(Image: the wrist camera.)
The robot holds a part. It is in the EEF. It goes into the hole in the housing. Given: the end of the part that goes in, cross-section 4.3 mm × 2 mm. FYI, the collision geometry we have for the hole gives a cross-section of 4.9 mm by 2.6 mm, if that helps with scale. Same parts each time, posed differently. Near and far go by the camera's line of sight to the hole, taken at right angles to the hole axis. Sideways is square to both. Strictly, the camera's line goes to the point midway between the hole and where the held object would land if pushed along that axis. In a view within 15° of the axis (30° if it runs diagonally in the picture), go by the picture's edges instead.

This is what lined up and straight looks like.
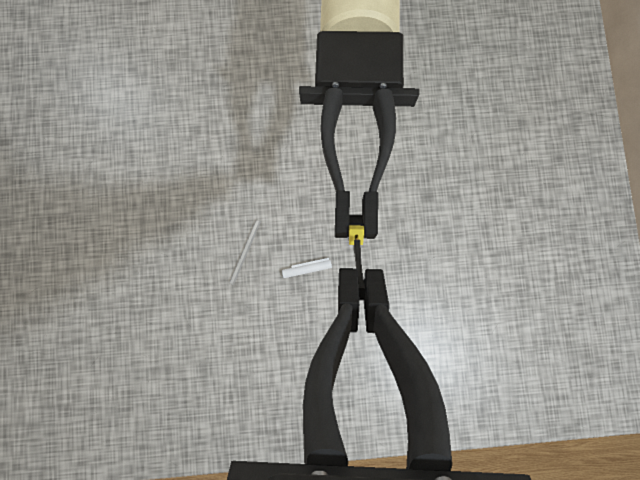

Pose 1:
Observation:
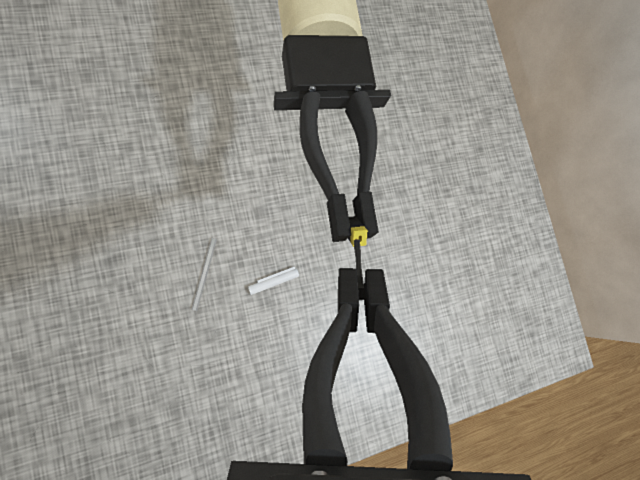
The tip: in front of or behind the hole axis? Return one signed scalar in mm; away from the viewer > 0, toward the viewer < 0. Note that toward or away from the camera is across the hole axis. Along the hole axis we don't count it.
-2

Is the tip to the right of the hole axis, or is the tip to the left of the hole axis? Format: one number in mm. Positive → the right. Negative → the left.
-3

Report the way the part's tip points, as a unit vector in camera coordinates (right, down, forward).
[0.04, -0.48, 0.87]

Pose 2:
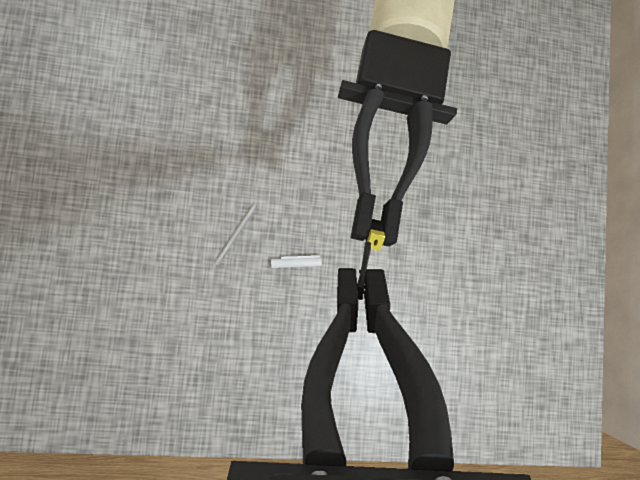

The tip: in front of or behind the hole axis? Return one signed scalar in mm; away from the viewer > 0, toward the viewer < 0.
-2

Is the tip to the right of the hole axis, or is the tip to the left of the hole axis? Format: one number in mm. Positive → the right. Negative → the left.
-5

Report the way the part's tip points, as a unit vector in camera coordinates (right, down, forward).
[0.19, -0.44, 0.88]

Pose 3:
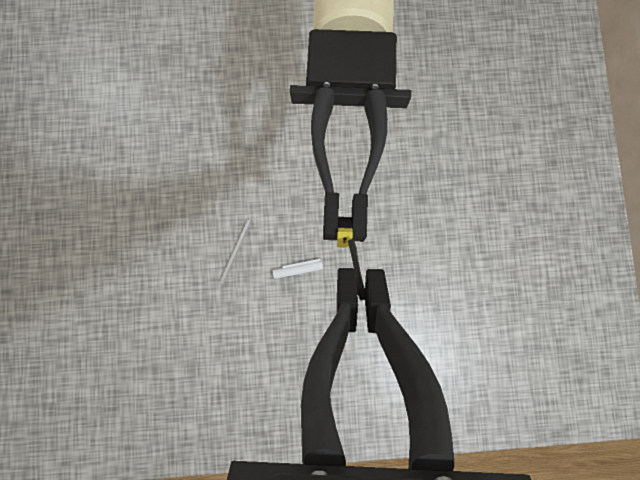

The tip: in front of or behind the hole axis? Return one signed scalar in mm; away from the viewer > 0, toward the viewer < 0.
0

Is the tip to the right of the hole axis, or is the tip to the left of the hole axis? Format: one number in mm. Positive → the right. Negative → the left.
4

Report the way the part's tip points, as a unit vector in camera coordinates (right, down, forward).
[-0.03, -0.49, 0.87]

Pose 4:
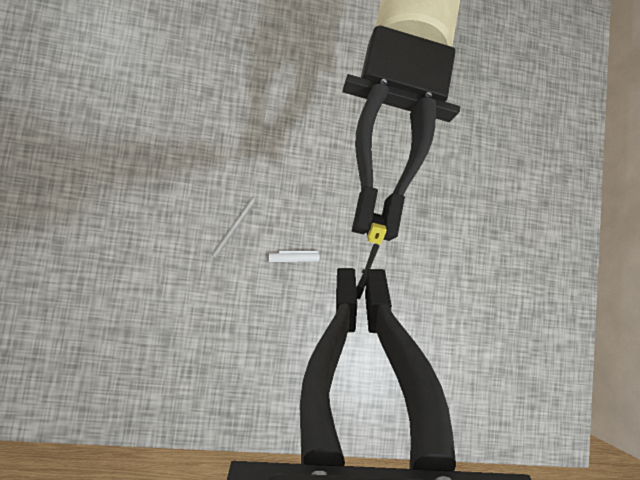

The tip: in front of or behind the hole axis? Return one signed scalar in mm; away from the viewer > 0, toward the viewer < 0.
3

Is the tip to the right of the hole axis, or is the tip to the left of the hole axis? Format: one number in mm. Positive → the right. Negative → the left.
-2

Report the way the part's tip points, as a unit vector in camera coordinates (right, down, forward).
[0.29, -0.42, 0.86]

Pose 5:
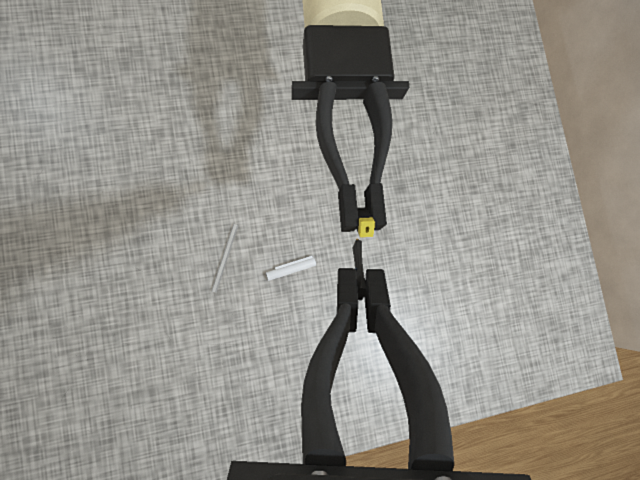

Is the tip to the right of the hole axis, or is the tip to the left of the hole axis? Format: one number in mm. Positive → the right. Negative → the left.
-10

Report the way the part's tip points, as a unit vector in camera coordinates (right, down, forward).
[0.04, -0.48, 0.87]

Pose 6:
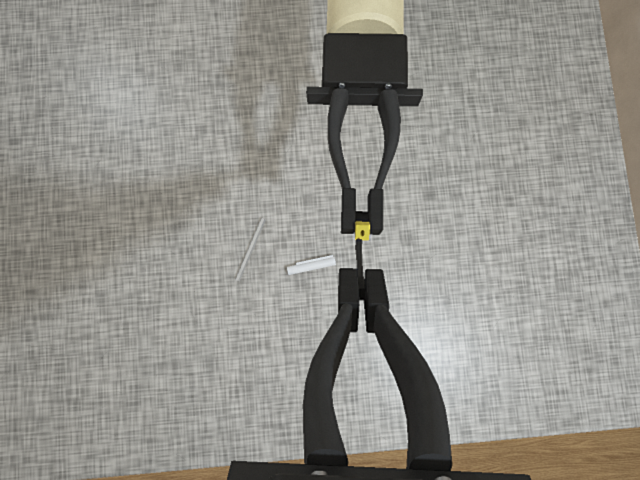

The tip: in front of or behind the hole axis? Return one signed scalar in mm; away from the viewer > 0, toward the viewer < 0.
-2

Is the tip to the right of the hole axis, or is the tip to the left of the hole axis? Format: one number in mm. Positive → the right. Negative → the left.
-3

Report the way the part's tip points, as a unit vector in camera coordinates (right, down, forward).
[0.06, -0.50, 0.87]

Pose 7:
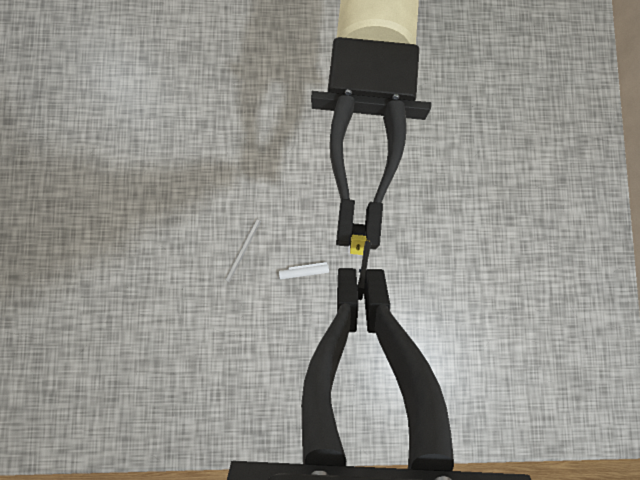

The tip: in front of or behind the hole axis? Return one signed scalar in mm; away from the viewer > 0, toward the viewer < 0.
-4

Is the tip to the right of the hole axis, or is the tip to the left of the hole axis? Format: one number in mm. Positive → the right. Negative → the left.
7

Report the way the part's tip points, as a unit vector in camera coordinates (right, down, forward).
[0.18, -0.46, 0.87]
